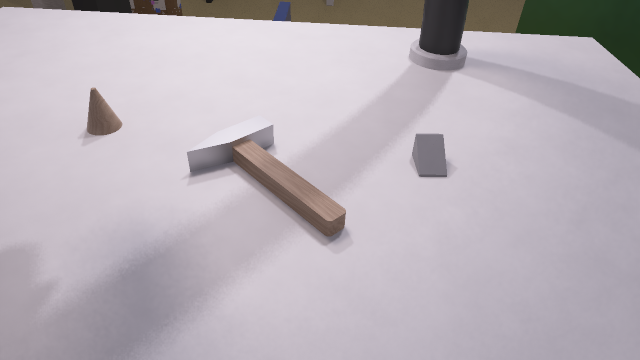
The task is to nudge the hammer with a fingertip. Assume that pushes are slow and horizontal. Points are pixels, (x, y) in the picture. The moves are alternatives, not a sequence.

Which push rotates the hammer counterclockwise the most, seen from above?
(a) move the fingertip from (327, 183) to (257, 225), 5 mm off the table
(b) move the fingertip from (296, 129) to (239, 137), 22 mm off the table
(b)
